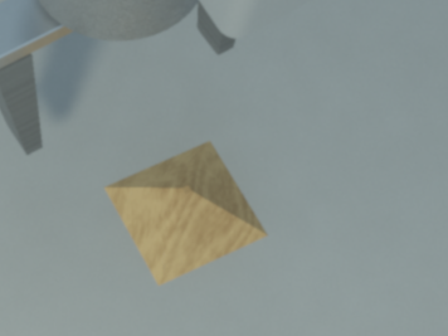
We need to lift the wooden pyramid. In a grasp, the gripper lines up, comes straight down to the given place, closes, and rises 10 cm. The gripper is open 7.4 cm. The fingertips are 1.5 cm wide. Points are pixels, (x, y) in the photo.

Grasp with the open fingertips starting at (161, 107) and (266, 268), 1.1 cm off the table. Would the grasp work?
No.
